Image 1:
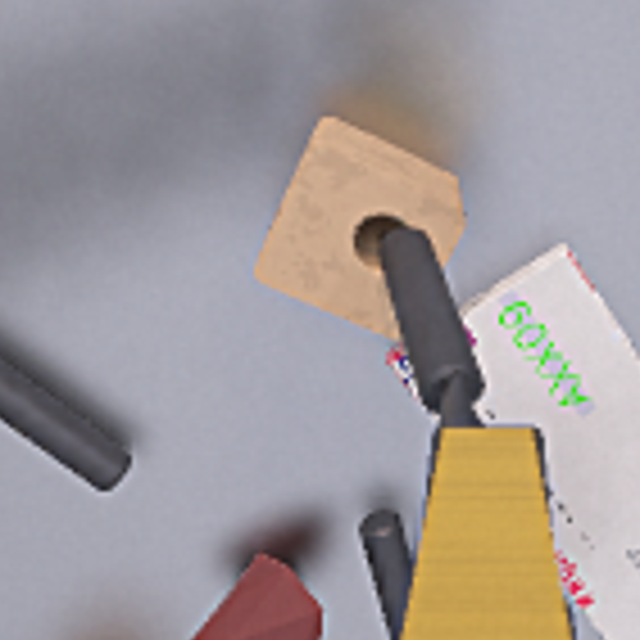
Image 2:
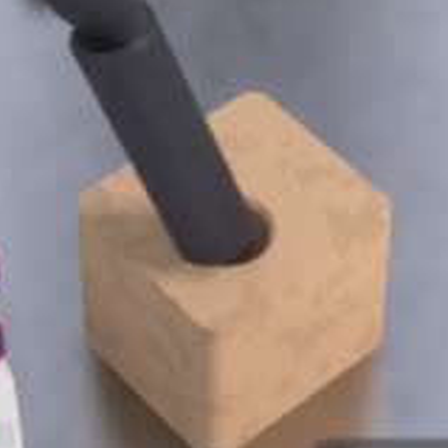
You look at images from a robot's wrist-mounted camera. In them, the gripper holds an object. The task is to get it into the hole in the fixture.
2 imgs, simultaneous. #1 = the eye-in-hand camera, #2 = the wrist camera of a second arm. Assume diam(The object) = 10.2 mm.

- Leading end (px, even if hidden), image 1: [404, 247]
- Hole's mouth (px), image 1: [382, 244]
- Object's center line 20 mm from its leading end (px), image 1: [426, 312]
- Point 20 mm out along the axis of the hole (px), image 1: [380, 283]
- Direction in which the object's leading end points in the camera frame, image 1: [-0.25, -0.60, 0.76]
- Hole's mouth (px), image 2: [226, 229]
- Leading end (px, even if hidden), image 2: [217, 236]
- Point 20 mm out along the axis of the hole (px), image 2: [228, 119]
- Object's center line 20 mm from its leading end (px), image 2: [167, 139]
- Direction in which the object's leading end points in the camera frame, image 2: [0.25, 0.69, 0.68]
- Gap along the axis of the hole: 2.9 mm
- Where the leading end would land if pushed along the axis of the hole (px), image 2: [217, 252]
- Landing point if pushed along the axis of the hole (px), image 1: [404, 242]
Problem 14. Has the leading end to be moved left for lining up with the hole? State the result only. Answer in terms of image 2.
No
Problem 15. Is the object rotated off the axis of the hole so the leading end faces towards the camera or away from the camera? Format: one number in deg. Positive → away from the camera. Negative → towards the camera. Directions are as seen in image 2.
+4
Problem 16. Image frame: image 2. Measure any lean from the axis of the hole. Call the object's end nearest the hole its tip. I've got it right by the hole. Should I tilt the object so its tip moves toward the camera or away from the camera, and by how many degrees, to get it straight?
Tip toward the camera, 4°
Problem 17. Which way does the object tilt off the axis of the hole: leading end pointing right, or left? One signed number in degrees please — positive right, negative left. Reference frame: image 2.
+17
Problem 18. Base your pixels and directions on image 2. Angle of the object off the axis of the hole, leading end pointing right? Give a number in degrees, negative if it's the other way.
+17
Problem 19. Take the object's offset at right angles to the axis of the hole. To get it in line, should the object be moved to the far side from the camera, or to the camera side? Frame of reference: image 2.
To the far side from the camera, 3.7 mm.
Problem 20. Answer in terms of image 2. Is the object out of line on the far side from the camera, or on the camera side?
On the camera side, 3.7 mm.
